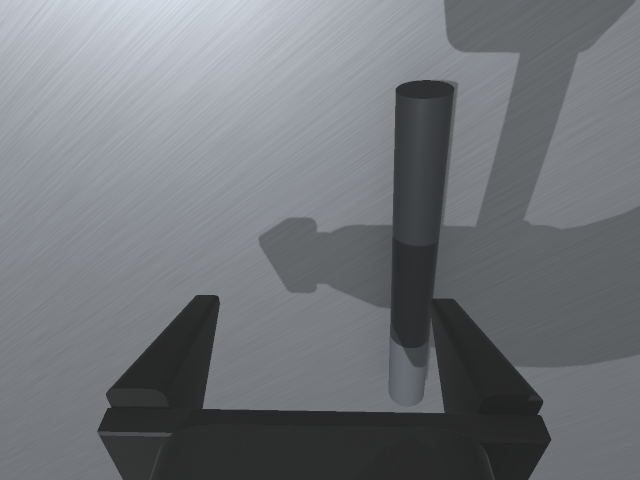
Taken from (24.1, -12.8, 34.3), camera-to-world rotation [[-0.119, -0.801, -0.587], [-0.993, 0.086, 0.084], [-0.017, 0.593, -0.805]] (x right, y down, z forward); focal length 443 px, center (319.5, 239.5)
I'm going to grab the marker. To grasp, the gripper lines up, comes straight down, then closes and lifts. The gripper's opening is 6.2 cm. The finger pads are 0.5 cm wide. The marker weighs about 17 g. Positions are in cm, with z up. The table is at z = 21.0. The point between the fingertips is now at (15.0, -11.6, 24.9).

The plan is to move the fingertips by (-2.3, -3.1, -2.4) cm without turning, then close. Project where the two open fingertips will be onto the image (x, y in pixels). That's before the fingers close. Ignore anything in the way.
(332, 293) and (504, 296)

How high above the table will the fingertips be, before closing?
1.5 cm

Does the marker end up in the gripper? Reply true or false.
false

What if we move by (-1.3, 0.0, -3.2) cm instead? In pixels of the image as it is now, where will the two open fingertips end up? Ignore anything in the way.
(244, 264) and (412, 266)

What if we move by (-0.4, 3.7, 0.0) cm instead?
(104, 318) and (305, 321)

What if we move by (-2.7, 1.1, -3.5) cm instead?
(227, 289) and (383, 291)

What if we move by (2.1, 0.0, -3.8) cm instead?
(226, 175) and (410, 177)

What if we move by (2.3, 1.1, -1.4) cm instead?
(173, 212) and (386, 214)

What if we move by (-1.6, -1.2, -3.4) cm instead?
(279, 263) and (444, 266)

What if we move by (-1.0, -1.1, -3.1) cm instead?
(271, 257) and (443, 260)
